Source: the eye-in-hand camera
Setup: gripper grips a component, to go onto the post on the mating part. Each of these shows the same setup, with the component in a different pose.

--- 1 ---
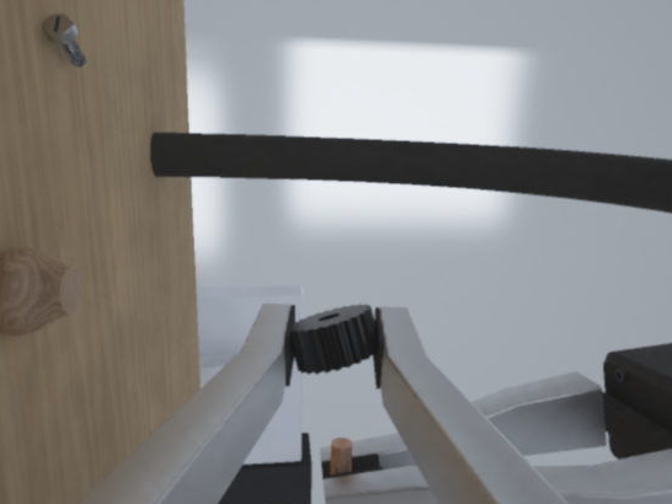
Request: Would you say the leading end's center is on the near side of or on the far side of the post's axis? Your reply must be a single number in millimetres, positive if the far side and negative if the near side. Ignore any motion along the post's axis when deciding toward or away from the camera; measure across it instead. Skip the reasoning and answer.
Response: 0.7
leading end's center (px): (339, 357)
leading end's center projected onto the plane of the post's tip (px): (337, 441)

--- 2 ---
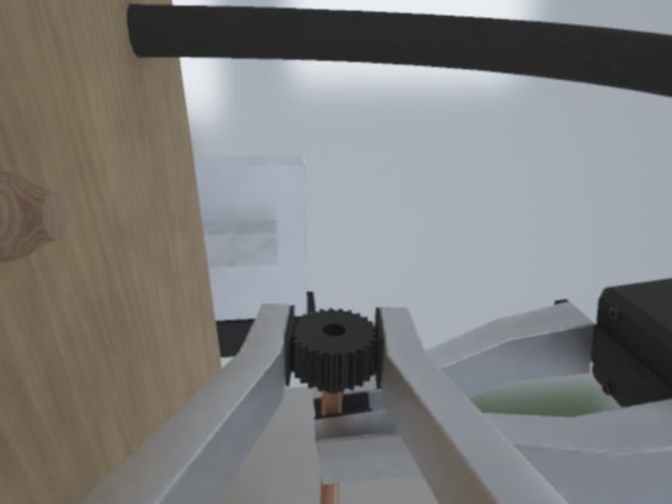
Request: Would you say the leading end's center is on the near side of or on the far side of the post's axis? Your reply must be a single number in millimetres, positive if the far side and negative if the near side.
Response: 0.0
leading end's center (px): (333, 364)
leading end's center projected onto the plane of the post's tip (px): (332, 387)

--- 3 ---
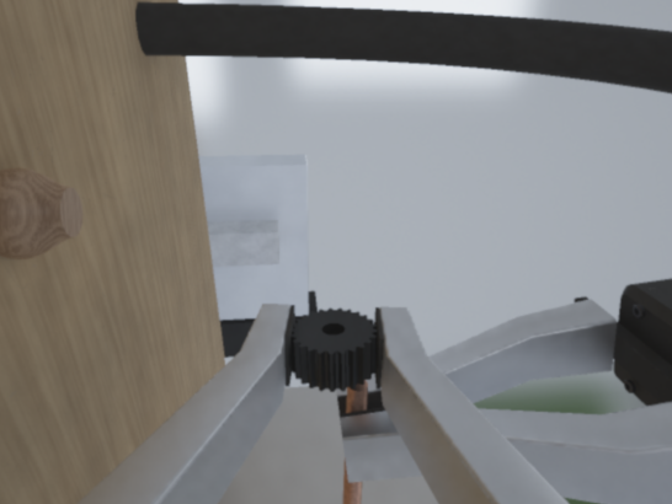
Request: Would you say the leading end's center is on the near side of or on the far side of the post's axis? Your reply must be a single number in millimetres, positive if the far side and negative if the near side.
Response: 0.1
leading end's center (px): (334, 364)
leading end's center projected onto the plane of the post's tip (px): (333, 383)

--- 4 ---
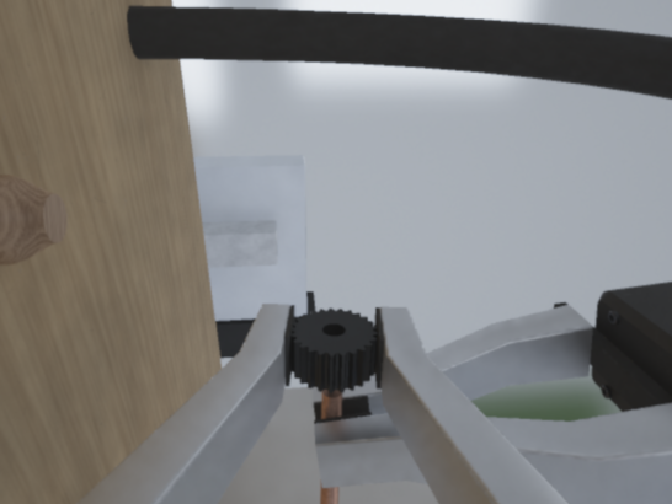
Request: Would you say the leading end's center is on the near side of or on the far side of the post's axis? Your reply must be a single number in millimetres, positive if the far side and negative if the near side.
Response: 0.0
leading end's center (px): (333, 364)
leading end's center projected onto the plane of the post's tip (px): (332, 390)

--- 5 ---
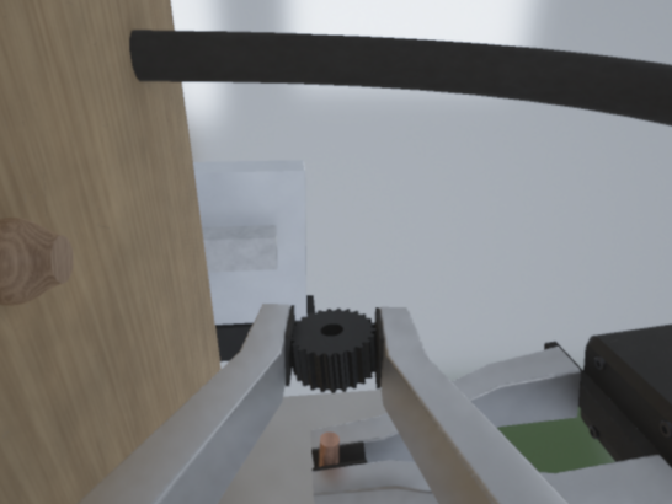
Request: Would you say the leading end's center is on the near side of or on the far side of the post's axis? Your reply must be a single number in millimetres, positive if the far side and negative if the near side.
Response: -0.1
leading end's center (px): (335, 364)
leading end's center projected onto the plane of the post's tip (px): (333, 439)

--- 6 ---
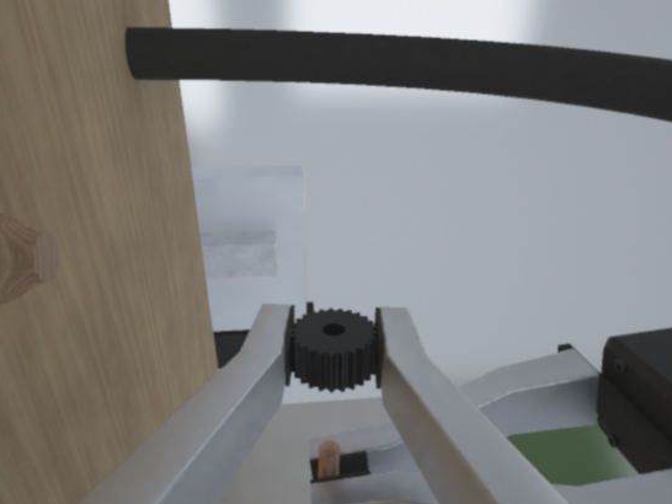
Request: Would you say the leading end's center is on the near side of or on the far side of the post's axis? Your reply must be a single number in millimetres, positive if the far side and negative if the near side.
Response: 10.5
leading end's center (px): (333, 364)
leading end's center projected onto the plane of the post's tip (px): (332, 424)

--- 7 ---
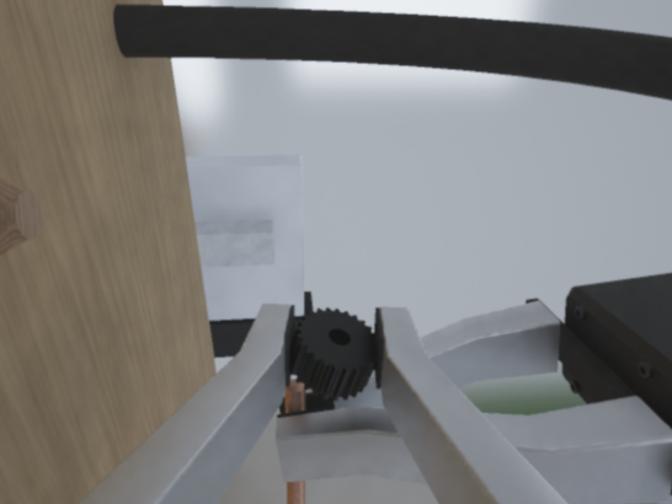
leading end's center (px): (328, 366)
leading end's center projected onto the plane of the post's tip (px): (328, 385)
